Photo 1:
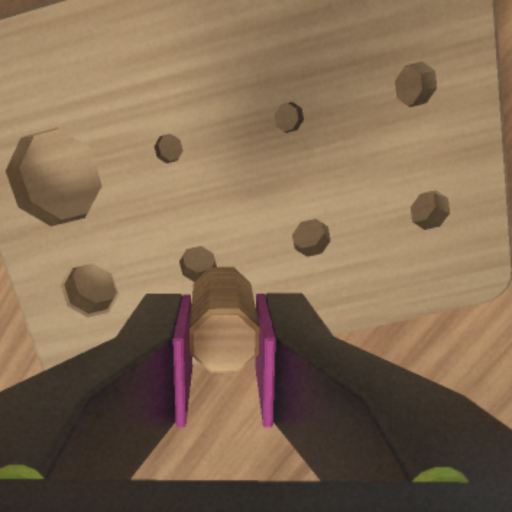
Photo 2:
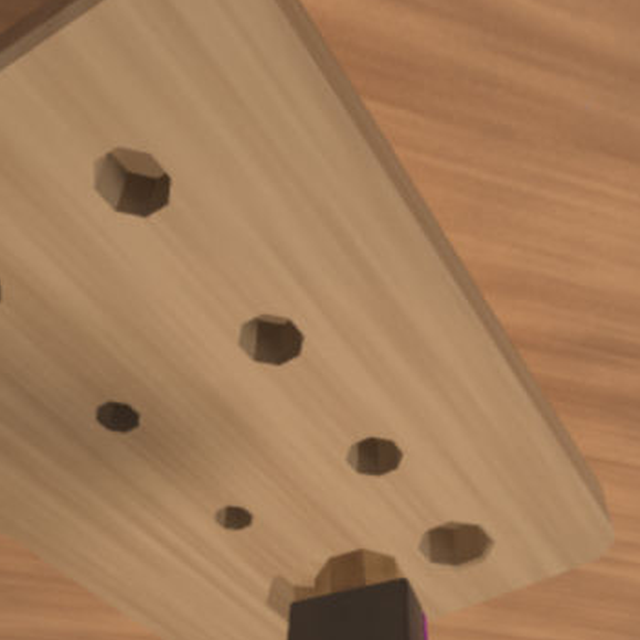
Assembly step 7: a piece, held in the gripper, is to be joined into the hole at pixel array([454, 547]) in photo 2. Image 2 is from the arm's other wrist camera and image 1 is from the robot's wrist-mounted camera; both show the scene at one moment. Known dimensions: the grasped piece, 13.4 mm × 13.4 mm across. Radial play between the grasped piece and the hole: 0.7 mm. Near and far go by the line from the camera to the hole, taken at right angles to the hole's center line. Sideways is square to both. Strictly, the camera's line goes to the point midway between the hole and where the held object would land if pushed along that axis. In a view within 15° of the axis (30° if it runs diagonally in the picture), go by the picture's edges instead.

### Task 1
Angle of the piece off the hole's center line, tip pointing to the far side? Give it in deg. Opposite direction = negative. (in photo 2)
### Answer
2
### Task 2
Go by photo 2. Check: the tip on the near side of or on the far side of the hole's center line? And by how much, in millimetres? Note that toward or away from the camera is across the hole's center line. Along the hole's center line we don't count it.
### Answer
near side, 36.1 mm
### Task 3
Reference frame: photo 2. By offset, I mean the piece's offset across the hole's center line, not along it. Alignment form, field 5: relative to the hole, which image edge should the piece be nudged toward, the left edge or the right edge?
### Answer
Right edge
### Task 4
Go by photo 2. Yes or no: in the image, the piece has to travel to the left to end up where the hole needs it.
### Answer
No
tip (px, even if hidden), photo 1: [222, 293]
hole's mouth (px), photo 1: [89, 289]
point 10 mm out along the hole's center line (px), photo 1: [82, 299]
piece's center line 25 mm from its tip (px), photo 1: [224, 337]
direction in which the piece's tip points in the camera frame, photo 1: [0.02, -0.39, 0.92]
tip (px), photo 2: [359, 573]
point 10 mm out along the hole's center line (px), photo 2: [458, 585]
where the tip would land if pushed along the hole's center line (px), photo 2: [357, 433]
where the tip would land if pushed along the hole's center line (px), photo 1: [222, 260]
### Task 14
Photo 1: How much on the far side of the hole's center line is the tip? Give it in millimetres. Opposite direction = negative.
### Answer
-24.0
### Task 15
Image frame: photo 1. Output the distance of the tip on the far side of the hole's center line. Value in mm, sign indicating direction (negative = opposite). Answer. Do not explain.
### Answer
-24.0
